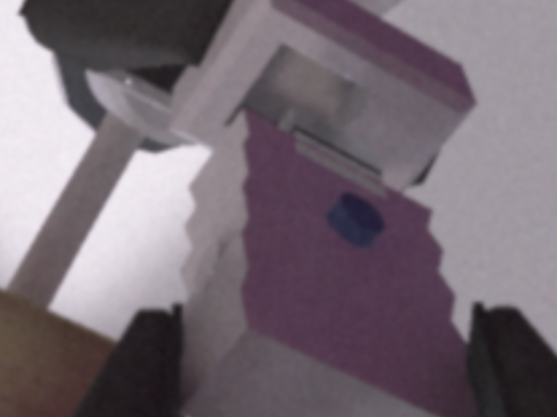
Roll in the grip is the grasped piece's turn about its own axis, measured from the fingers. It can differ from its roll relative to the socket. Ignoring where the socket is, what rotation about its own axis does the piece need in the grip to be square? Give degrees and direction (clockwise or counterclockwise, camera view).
32° counterclockwise
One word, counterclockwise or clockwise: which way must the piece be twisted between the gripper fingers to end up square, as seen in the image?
counterclockwise
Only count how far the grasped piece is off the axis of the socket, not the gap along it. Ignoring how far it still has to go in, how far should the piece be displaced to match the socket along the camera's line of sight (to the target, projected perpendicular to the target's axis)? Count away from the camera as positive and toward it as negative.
-4.4 mm
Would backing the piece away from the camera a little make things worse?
Yes
